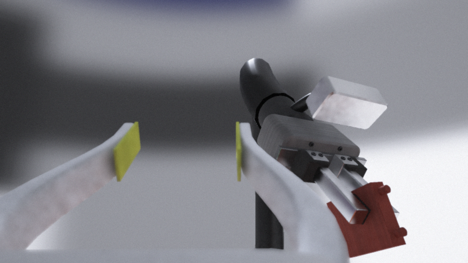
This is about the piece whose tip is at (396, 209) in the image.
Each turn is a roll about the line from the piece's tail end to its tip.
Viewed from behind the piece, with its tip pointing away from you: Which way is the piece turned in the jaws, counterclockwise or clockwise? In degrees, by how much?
Clockwise, 8 deg

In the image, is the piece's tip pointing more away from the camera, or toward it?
Toward
